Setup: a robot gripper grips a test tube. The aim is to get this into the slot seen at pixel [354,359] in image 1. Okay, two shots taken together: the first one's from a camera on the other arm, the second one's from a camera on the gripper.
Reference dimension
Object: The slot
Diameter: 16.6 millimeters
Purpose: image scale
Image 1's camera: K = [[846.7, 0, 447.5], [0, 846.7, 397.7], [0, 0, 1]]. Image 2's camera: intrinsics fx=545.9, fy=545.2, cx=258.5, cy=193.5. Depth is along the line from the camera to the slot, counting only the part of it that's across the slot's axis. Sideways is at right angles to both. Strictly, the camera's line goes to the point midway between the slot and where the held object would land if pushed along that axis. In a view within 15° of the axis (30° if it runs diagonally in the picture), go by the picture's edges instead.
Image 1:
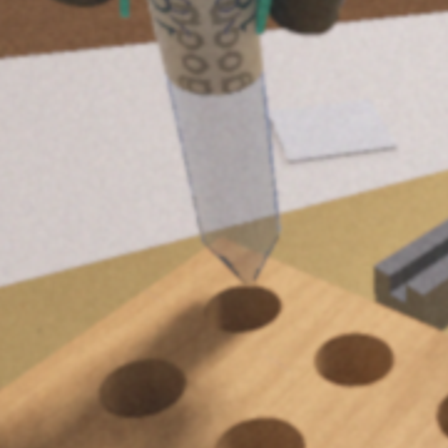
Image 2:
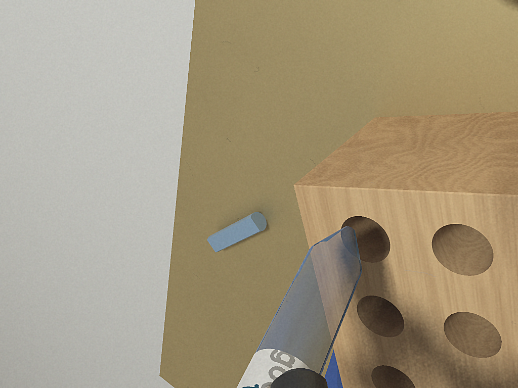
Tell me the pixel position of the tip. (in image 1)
x=248, y=276
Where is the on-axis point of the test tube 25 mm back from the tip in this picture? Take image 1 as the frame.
x=234, y=190
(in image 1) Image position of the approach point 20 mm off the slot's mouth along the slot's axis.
x=350, y=280
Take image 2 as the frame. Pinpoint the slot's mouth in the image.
x=461, y=250
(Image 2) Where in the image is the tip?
x=348, y=231
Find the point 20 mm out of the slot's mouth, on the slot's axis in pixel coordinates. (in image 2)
x=436, y=291
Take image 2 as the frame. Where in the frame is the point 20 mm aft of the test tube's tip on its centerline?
x=328, y=276
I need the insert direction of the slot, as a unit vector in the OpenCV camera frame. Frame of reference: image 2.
[0.57, -0.45, 0.69]
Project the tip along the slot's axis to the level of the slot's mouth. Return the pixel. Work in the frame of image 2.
x=355, y=224
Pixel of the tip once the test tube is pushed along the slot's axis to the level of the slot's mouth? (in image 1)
x=250, y=292
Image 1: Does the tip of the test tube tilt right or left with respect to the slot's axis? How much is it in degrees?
0.7° left
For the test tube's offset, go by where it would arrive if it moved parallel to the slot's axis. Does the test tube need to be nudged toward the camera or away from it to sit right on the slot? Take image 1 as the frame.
Toward it
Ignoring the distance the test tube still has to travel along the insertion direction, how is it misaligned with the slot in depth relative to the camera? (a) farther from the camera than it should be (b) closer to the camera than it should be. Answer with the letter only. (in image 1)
a
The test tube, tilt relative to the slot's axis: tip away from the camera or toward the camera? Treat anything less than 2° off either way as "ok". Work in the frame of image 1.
away
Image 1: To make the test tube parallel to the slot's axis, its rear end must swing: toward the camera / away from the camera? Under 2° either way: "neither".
away
